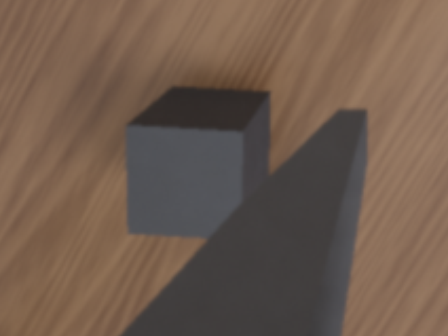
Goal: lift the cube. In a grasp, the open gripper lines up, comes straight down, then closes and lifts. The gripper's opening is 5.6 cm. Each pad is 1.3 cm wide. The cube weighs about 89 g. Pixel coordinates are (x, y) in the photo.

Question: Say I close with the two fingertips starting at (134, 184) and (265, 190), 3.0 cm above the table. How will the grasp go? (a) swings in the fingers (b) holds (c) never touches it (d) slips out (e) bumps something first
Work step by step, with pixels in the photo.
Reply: Way in: clear.
The fingers overlap it by 1.7 cm from their tips.
Width at the pads: 4.6 cm
Once gripped, the pads press on it head-on.
Weight: about 89 g
Center of mass: (204, 157), 1.1 cm horizontally from the middle of where it's gripped
The pads can hold that.
Answer: b
